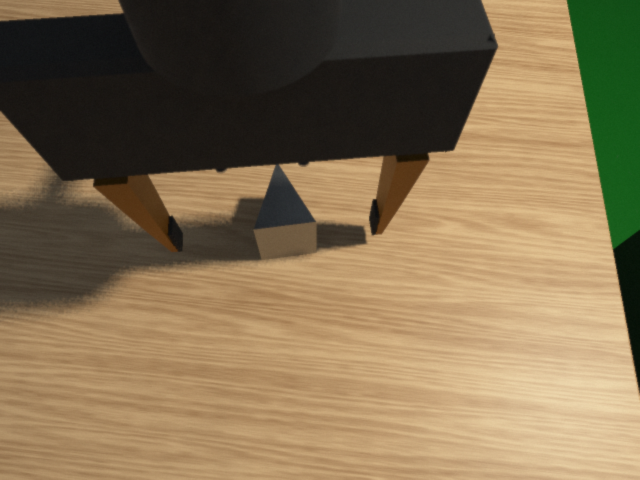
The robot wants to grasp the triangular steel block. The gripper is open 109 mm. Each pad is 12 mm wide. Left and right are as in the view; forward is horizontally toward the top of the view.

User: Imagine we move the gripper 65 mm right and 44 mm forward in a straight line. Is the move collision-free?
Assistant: No.
